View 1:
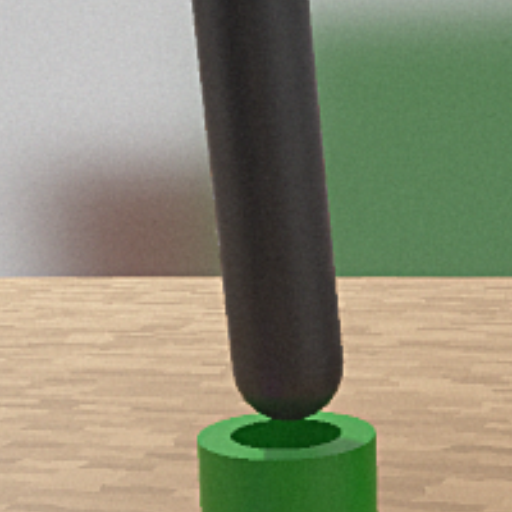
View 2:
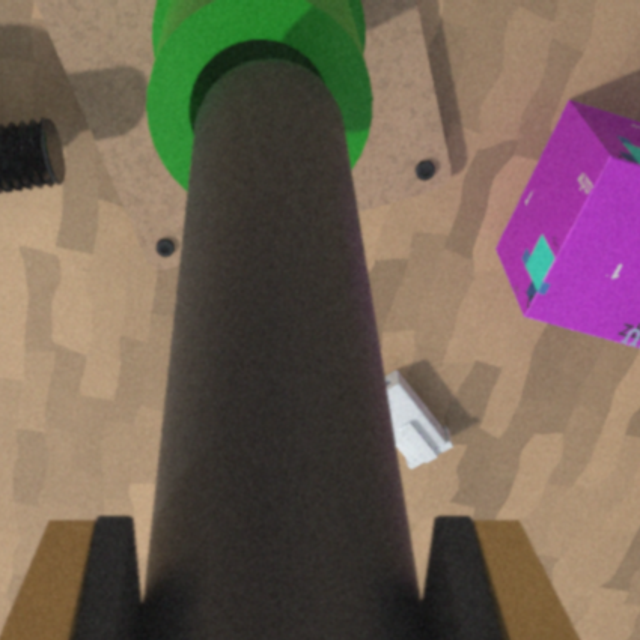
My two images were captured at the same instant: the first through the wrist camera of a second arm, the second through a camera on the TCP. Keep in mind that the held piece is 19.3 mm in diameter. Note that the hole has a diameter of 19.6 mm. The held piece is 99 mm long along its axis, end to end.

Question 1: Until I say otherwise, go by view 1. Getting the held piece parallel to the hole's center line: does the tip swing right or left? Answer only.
left
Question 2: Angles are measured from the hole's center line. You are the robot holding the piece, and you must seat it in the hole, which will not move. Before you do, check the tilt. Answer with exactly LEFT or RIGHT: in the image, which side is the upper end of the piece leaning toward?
LEFT
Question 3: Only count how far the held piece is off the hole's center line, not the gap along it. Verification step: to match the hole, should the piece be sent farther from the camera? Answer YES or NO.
YES
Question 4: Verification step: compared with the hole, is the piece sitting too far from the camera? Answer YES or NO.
NO
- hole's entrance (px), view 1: (286, 433)
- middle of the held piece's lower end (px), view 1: (293, 418)
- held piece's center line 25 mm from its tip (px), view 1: (278, 276)
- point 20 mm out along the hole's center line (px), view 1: (281, 321)
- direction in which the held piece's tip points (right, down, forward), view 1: [0.10, 0.98, 0.16]
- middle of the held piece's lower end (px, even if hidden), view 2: (268, 109)
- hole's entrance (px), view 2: (259, 112)
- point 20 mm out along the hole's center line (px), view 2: (260, 169)
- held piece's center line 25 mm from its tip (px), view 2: (270, 197)
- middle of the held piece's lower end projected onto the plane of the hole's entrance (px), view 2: (268, 102)
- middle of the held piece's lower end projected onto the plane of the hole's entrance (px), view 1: (293, 435)
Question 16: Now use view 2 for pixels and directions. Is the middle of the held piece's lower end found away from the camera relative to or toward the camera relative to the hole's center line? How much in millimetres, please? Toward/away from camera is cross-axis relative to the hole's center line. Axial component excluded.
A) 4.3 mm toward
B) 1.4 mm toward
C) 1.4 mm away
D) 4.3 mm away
B
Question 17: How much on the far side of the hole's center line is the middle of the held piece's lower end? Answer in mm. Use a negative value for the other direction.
-1.4
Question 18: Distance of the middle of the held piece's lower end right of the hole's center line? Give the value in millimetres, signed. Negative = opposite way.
1.2
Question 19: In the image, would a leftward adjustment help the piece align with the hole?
Yes
